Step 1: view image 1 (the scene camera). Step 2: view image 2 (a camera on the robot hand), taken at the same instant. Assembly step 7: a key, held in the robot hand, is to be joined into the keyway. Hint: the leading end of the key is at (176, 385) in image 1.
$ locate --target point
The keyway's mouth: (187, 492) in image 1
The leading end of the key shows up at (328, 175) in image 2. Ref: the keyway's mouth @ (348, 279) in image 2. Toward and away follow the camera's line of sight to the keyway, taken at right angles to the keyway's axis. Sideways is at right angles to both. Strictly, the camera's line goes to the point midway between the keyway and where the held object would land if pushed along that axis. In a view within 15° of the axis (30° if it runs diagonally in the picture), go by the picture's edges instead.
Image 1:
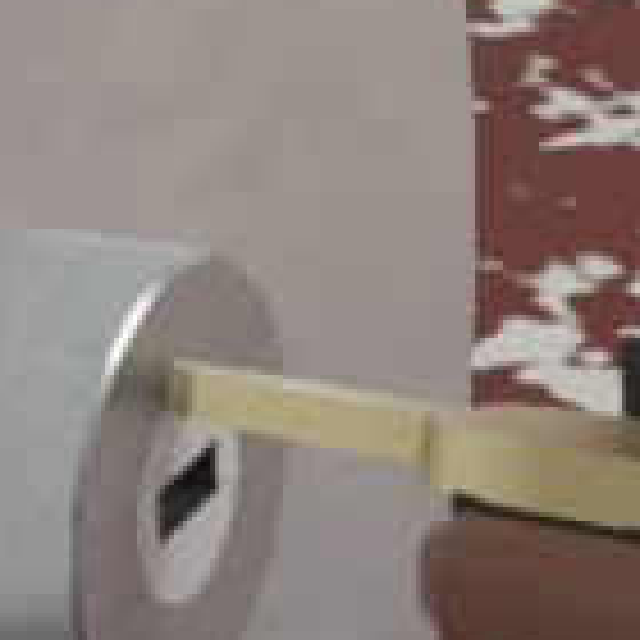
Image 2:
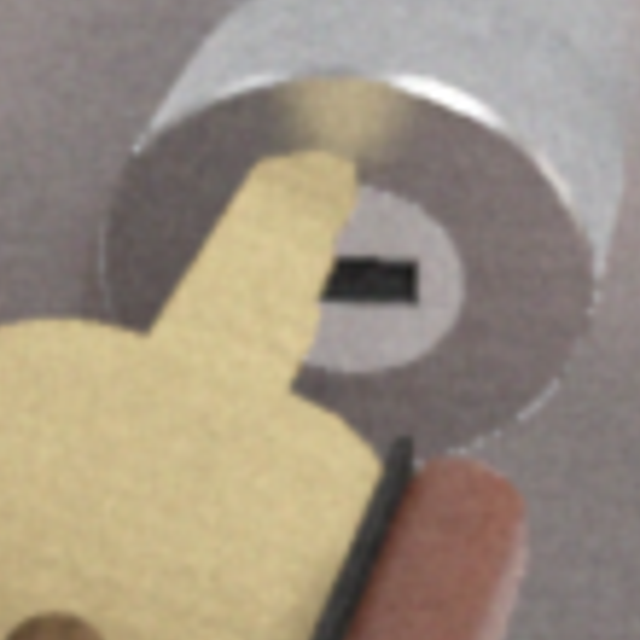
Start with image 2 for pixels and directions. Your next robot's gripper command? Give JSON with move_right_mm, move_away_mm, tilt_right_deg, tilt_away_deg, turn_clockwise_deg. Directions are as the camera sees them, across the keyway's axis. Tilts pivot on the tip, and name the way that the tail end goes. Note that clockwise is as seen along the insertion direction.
{"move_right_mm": 3.5, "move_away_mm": 6.5, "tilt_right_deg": 3, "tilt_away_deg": -1, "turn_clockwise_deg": -22}
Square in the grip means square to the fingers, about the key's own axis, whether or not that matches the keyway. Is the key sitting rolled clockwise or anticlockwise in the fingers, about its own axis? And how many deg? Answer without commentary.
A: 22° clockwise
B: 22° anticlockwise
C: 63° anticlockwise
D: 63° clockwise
A
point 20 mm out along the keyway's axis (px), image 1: (502, 543)
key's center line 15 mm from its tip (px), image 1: (407, 429)
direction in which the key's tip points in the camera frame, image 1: [-0.87, -0.17, 0.46]
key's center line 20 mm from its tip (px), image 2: (193, 414)
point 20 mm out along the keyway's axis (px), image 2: (243, 529)
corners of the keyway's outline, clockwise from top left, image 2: (278, 252), (417, 258), (418, 306), (280, 301)
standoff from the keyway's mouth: 0 mm
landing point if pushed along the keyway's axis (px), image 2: (329, 173)
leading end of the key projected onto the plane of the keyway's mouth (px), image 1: (172, 384)
